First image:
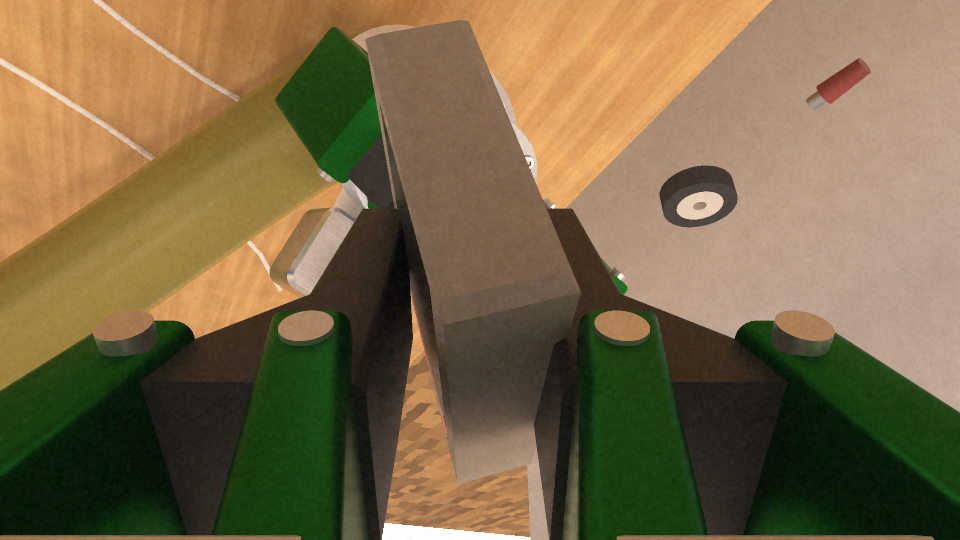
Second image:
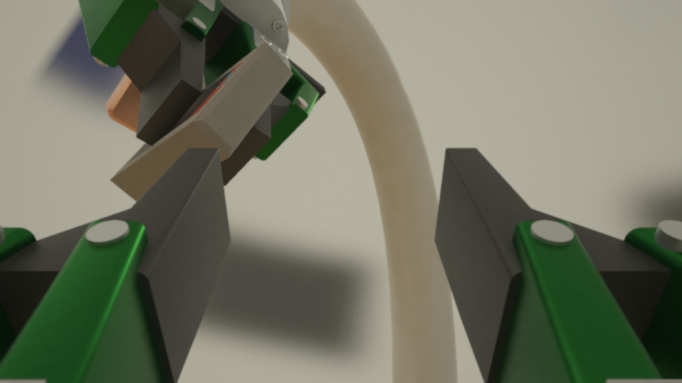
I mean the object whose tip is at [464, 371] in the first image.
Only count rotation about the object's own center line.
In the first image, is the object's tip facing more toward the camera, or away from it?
Away
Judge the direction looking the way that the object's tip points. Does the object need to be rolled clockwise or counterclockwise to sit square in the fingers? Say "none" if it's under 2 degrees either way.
Clockwise
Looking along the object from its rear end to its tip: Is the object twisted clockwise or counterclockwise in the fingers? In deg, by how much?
Counterclockwise, 15 degrees
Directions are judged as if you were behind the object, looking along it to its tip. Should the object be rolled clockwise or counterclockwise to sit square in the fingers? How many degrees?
Clockwise, 15 degrees
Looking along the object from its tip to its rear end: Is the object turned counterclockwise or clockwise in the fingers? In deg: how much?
Clockwise, 15 degrees
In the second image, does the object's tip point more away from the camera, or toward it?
Toward
